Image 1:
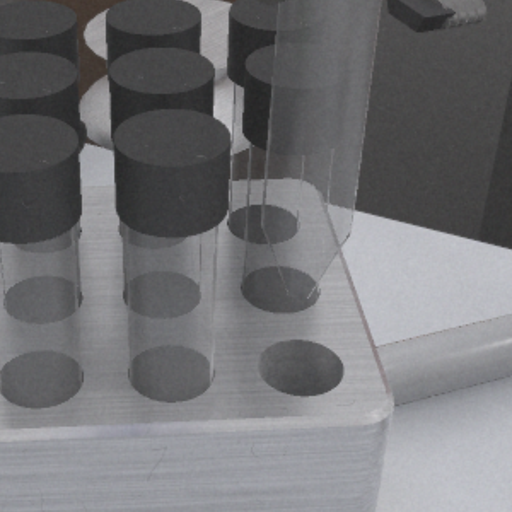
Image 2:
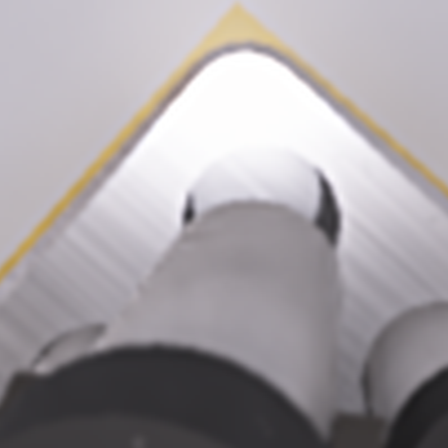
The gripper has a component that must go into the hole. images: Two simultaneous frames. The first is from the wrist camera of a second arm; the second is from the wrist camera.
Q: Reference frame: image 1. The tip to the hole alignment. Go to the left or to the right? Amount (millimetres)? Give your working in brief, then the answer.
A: Tip at [298, 294], hole at [300, 367]
Gap along the axis ≈ 17.4 mm
Pushed straight in, it lands at [292, 361]
Its miss has a component of 8.4 px to the left
Scale that way ≈ 4.94 px/mm
Offset = 8.4 / 4.94 = 1.7 mm
Answer: right, 1.7 mm
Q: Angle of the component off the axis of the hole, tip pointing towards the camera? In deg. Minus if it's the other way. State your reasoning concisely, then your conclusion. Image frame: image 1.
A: If it were straight, the component would be seen about 53° from end-on
It's seen about 58° from end-on
Its back end leans 58 - 53 = 5° further from the camera, so its tip points nearer to the camera
Answer: +5
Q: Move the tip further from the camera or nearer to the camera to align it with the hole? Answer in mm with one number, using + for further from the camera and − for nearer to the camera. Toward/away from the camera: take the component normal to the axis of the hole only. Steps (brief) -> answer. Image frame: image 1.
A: Tip at [298, 294], hole at [300, 367]
Gap along the axis ≈ 17.4 mm
Pushed straight in, it lands at [292, 361]
Its miss has a component of 4.8 px further from the camera
Scale that way ≈ 3.18 px/mm
Offset = 4.8 / 3.18 = 1.5 mm
Answer: -1.5
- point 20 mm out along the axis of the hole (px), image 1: [308, 288]
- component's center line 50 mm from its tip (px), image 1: [324, 48]
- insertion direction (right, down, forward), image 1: [0.01, 0.81, 0.59]
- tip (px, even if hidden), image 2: [262, 262]
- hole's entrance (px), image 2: [261, 222]
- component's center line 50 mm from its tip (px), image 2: [216, 382]
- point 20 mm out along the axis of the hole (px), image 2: [265, 243]
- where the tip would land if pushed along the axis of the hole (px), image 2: [259, 243]
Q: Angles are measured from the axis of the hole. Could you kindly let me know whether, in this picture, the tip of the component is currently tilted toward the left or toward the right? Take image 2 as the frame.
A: The tip is tilted toward the right.
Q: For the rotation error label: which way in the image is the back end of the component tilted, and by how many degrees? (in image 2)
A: Left, 5°
